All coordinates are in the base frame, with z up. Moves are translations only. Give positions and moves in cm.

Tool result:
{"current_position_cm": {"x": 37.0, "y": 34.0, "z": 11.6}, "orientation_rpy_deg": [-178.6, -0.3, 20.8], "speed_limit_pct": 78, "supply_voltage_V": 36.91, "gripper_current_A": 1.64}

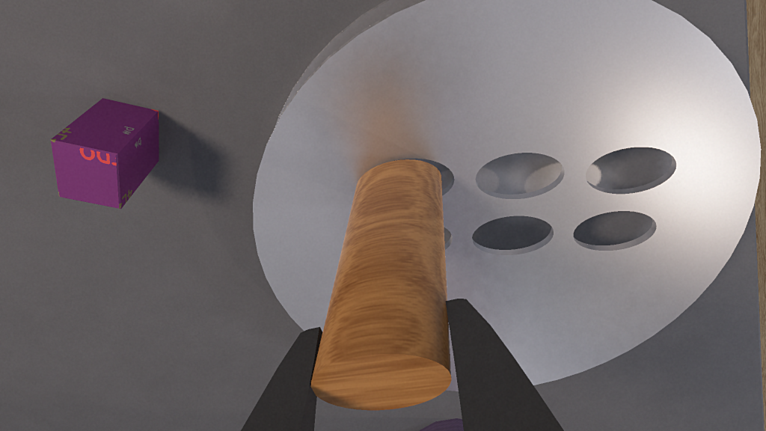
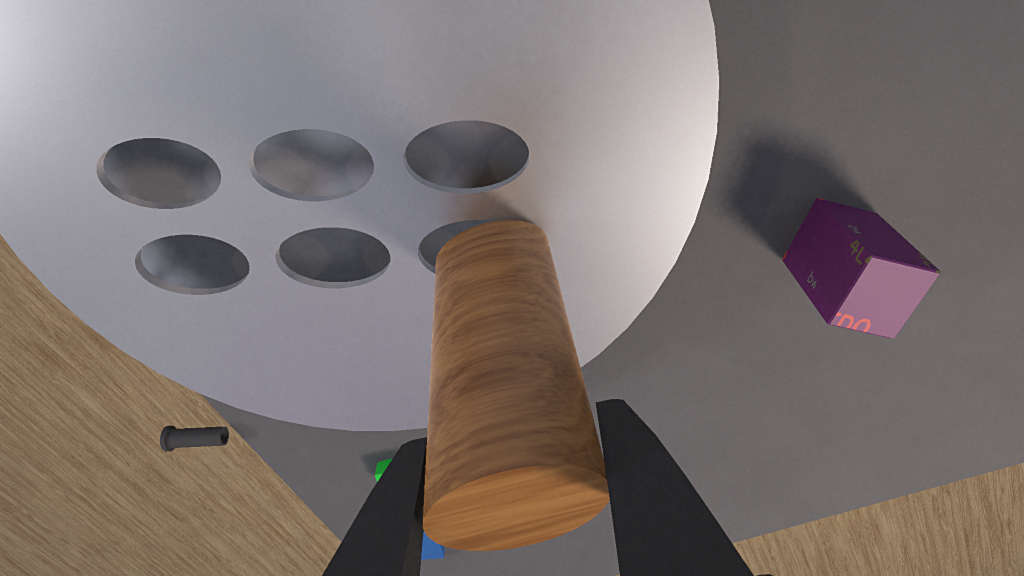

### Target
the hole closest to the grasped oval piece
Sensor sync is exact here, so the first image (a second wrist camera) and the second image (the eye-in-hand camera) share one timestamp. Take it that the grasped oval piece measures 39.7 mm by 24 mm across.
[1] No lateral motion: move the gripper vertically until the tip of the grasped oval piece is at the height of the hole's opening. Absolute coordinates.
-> {"x": 37.0, "y": 34.0, "z": 11.4}
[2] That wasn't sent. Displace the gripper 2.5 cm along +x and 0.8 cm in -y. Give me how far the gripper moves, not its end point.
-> {"x": 2.5, "y": -0.8, "z": 0.0}
